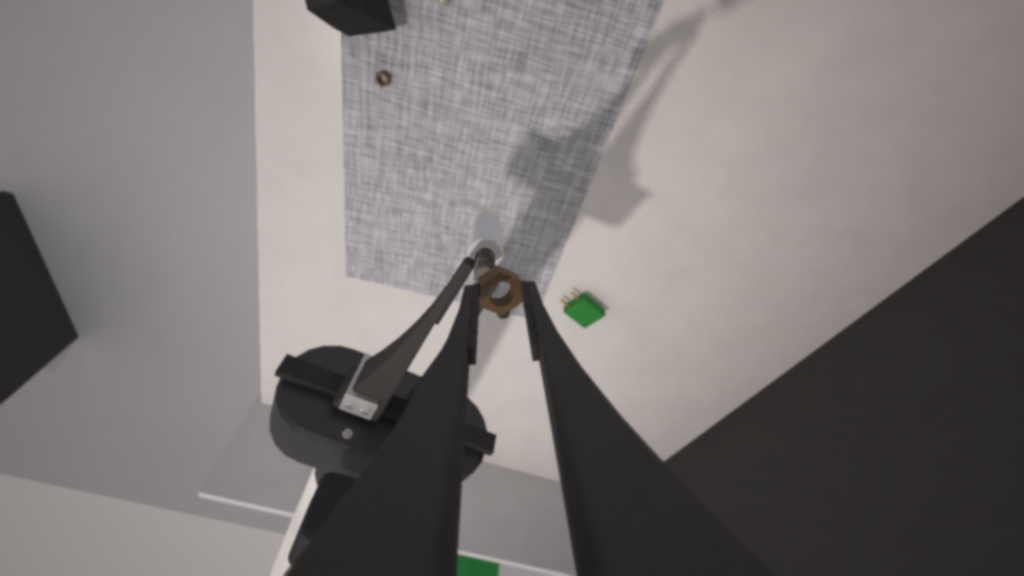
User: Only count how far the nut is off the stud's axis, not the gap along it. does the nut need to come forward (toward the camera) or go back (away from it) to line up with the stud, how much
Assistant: back, 1.9 mm
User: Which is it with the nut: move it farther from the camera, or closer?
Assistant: Move it farther from the camera, 1.9 mm.
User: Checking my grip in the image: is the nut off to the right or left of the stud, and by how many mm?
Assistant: Right, 4.4 mm
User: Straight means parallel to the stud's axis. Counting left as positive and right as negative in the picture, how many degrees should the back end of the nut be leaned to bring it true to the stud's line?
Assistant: 9°
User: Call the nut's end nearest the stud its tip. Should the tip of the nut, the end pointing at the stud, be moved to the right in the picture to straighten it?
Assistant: Yes
